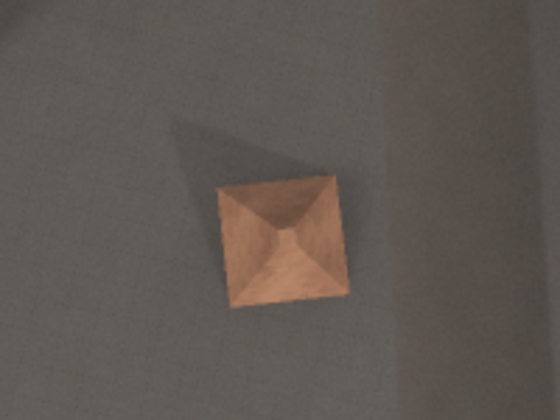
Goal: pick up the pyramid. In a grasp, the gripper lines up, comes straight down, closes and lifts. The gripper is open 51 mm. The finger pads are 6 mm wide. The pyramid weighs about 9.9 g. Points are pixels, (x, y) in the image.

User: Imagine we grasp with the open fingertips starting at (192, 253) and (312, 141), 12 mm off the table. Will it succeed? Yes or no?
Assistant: No
